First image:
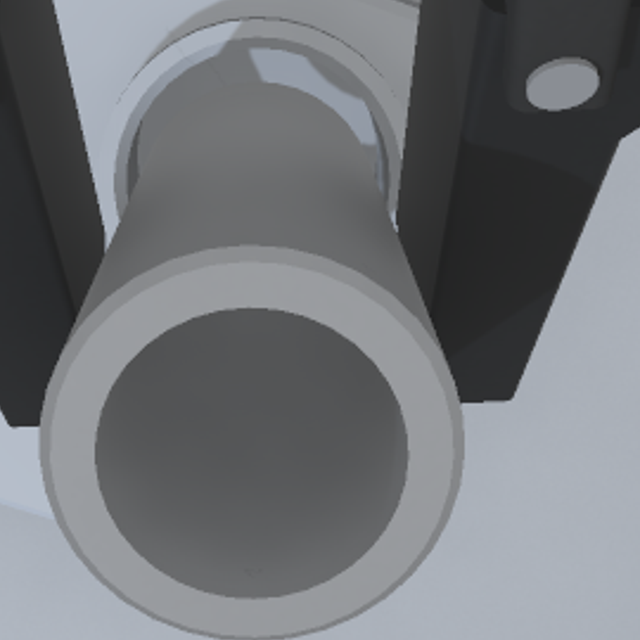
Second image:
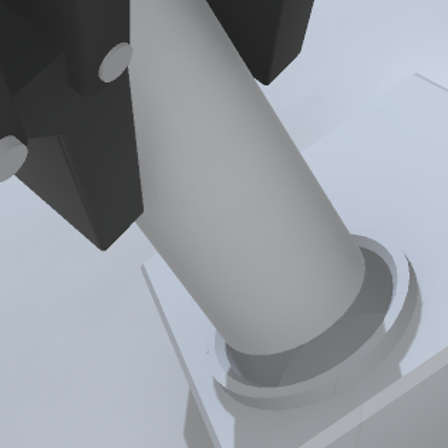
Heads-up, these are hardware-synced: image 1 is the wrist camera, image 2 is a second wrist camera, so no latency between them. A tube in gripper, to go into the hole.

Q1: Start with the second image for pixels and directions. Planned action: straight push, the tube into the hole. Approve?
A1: Yes. It's lined up and straight, so slide it straight in.
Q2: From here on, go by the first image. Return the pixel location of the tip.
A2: [257, 201]
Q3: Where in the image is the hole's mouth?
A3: [258, 186]
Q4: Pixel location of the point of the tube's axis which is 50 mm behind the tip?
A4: [255, 306]
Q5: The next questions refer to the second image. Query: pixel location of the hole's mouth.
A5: [301, 305]
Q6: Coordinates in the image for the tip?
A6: [289, 291]
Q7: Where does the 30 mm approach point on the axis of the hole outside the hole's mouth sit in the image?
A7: [220, 190]
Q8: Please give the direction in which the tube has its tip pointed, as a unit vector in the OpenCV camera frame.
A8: [0.54, 0.74, 0.41]
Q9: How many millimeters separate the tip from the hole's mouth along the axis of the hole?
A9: 3.2 mm
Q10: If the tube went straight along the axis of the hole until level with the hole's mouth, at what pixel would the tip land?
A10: [297, 303]
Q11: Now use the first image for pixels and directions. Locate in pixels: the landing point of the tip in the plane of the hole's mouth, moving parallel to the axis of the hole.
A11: [257, 196]
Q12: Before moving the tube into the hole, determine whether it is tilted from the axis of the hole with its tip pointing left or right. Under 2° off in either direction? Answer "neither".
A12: neither
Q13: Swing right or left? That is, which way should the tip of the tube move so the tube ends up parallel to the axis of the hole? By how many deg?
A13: left, 1°
